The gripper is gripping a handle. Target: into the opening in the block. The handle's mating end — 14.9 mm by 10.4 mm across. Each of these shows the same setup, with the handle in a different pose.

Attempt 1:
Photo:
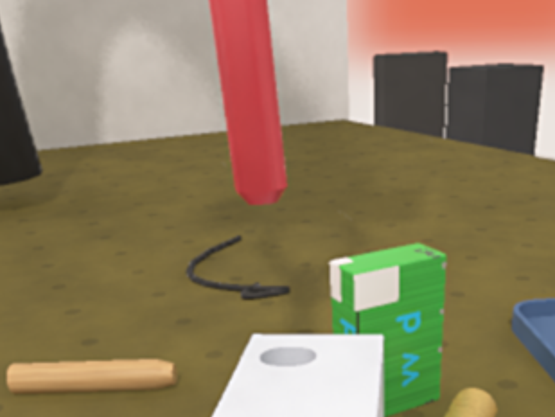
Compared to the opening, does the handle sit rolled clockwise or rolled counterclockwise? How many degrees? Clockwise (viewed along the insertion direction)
0°
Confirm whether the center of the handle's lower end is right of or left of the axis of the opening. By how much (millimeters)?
Left, 3.6 mm
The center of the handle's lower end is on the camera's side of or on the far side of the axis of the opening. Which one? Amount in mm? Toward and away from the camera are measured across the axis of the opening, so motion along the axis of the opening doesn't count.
Camera's side, 0.9 mm
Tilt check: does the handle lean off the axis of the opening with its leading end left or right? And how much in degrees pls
Right, 2°
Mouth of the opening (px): (288, 356)
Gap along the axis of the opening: 50.0 mm

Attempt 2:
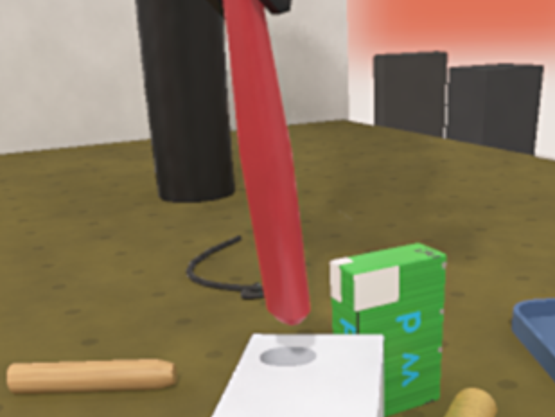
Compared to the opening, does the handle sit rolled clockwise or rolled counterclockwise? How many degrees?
Clockwise, 32°
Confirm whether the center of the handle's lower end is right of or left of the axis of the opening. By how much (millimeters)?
Right, 1.6 mm
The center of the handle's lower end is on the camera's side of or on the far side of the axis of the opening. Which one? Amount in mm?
Camera's side, 1.3 mm
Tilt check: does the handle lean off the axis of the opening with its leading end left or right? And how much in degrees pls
Right, 3°
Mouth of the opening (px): (288, 356)
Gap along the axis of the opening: 14.0 mm

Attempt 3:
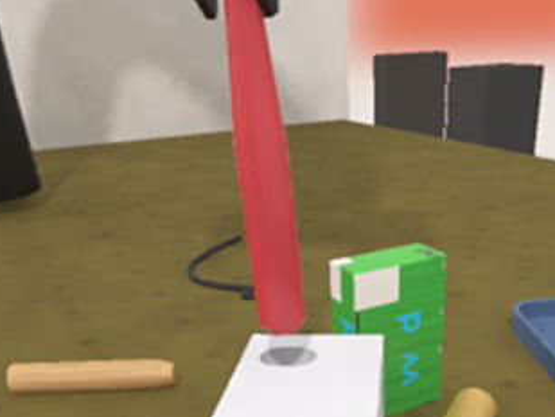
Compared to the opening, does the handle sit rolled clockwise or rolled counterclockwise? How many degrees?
Counterclockwise, 30°
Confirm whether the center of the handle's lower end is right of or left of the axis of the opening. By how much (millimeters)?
Left, 0.7 mm
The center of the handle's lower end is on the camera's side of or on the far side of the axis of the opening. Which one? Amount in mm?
Camera's side, 3.3 mm
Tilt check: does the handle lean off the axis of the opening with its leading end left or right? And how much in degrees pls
Right, 2°
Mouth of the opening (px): (288, 356)
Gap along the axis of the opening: 10.6 mm

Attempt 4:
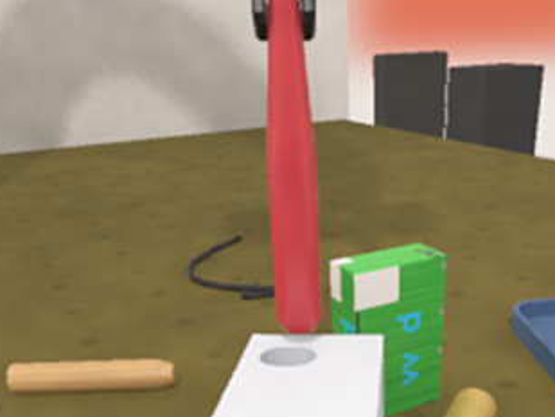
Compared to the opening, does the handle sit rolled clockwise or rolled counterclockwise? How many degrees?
Counterclockwise, 9°
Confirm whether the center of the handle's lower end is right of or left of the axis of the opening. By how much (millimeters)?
Right, 4.5 mm
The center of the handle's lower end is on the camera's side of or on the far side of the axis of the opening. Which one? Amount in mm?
Far side, 8.8 mm
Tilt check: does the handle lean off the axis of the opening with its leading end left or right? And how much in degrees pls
Left, 1°
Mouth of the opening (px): (288, 356)
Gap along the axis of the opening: 5.1 mm

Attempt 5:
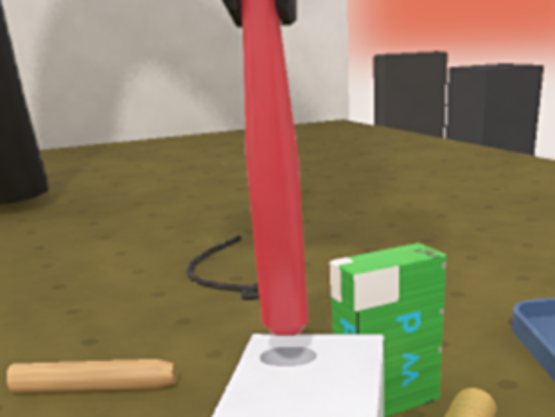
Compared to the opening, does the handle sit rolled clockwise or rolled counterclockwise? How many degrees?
0°
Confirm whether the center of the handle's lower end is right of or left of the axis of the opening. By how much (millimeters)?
0.0 mm
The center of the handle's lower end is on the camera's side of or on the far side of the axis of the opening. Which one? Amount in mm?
0.0 mm
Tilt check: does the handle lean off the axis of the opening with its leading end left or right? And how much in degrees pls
0°
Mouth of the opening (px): (288, 356)
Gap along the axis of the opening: 8.5 mm

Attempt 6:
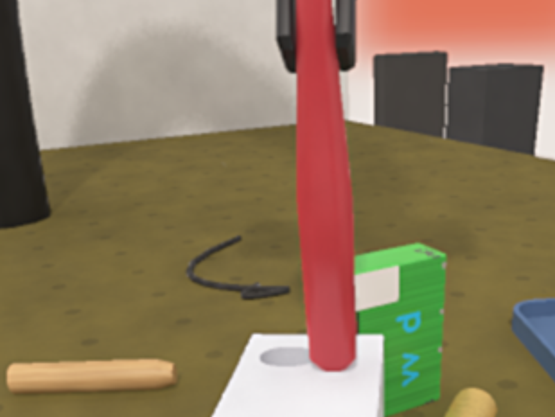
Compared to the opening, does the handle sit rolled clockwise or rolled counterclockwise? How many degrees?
0°
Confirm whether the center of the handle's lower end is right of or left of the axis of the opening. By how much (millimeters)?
Right, 14.3 mm
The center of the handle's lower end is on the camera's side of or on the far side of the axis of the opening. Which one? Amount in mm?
Camera's side, 10.4 mm
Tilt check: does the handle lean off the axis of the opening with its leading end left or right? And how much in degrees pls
Right, 1°
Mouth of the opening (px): (288, 356)
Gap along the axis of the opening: 0.7 mm
